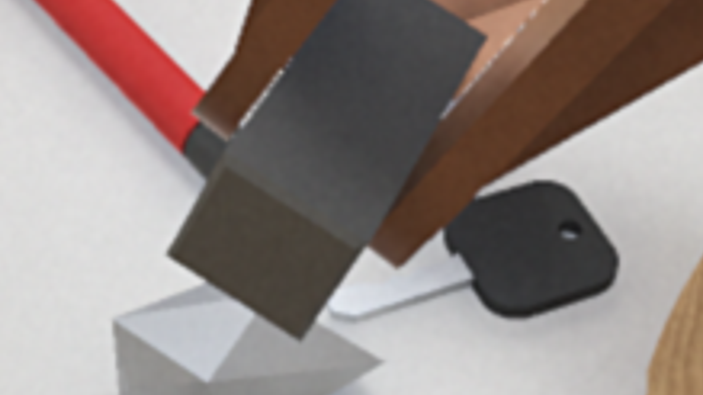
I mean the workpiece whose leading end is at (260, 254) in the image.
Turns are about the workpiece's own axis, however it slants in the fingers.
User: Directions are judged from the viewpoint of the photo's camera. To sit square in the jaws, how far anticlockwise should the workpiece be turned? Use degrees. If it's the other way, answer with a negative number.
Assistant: -6

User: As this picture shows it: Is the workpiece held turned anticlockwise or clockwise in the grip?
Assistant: Anticlockwise

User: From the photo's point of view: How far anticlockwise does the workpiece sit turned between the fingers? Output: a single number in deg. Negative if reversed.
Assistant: 6
